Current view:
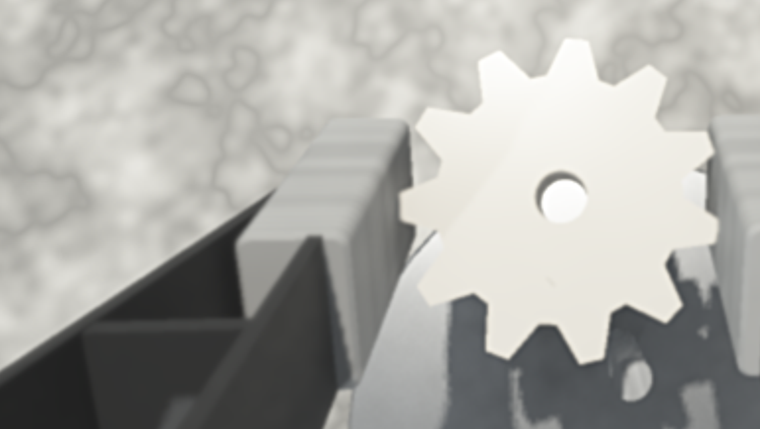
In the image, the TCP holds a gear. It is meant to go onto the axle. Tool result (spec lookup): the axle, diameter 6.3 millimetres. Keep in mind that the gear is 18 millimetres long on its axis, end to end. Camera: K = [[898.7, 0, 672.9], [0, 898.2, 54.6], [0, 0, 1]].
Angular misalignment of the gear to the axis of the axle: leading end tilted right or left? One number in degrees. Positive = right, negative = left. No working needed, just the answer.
0
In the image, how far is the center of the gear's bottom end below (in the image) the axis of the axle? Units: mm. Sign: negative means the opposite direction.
-26.0
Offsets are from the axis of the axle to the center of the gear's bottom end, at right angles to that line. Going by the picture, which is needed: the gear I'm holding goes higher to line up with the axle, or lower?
lower
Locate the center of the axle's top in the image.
(631, 378)
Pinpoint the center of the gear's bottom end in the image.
(565, 203)
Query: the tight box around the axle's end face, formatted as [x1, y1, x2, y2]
[610, 357, 651, 400]
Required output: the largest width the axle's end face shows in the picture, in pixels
43 px
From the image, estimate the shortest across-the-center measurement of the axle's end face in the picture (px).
41 px
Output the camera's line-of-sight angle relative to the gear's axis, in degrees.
3°
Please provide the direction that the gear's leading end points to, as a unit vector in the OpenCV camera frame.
[-0.09, 0.21, 0.97]
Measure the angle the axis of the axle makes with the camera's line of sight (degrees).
8°
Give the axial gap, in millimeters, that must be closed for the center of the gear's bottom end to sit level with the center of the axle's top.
Unclear from nearly end-on: probably 8 to 24 mm. A side view would settle it.
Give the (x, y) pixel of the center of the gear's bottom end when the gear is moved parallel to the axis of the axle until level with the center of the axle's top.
(567, 207)
